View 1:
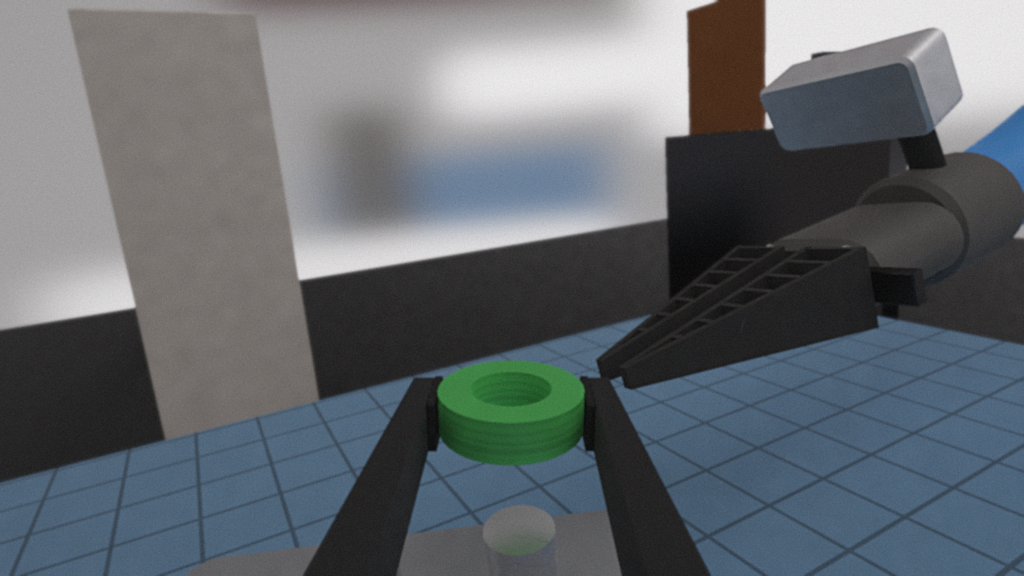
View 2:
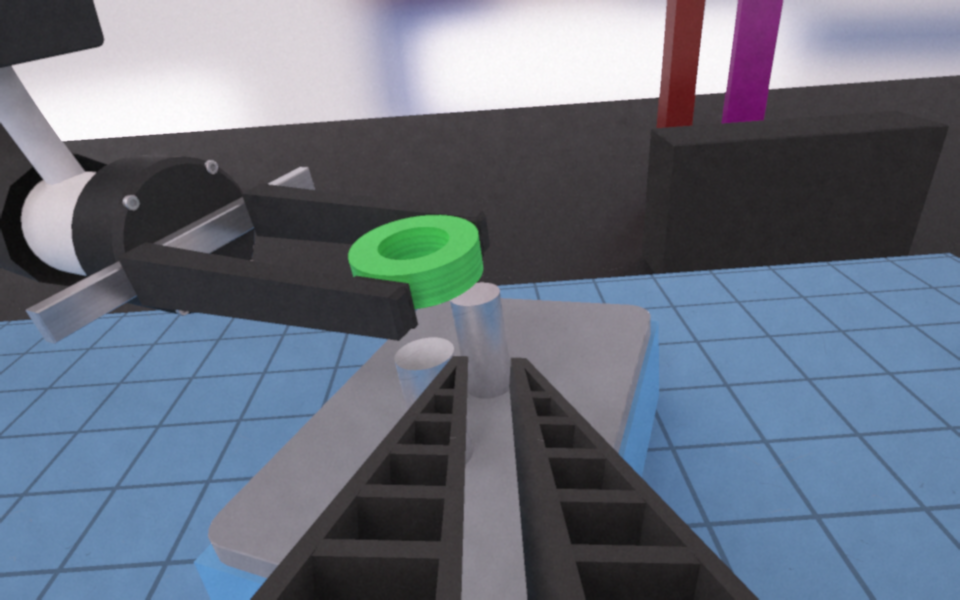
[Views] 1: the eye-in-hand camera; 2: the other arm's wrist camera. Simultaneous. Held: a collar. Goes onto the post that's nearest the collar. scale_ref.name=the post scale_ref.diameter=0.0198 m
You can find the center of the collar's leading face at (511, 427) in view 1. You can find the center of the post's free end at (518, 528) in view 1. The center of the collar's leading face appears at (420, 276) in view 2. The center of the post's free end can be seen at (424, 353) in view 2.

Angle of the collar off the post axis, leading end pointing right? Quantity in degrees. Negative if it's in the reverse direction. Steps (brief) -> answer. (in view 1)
Leading end at (511, 427)
10 mm back along its center line: (511, 392)
If it were straight, that would be at (508, 393)
The difference has a component of 3.0 px right
At about 3.82 px/mm, that's 3.0 / 3.82 = 0.8 mm
Its back end leans asin(0.8 / 10) = 5° that way, so its leading end points left
Answer: -5
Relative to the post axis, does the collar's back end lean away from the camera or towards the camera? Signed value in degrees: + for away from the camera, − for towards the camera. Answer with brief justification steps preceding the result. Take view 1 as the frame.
If it were straight, the collar would be seen about 59° from end-on
It's seen about 62° from end-on
Its back end leans 62 - 59 = 3° away from the camera, so its leading end points towards the camera
Answer: 3
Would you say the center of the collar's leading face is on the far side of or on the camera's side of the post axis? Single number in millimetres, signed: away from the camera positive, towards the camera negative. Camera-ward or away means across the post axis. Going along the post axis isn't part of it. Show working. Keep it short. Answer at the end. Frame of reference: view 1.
View 1: leading end at (511, 427), post at (518, 528)
View 2: leading end at (420, 276), post at (424, 353)
Let g be the gap along the axis, d the offset away from view 1's camera, and s the offset to the right in view 1
s ≈ 0.4 mm
In view 1 it looks 25.2 mm out along the axis: 0.77 g + 0.64 d = 25.2
In view 2 it looks 22.9 mm out along the axis: 0.86 g - 0.29 d - 0.41 s = 22.9
Solving: g = 28.5 mm, d = 5.1 mm
Answer: 5.1
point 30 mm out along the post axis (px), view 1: (510, 432)
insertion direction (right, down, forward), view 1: [0.08, 0.95, 0.30]
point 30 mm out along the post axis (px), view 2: (405, 270)
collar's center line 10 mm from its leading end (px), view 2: (414, 246)
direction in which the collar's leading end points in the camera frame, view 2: [0.13, 0.84, 0.52]
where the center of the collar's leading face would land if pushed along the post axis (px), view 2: (437, 355)
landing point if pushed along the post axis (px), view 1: (519, 516)
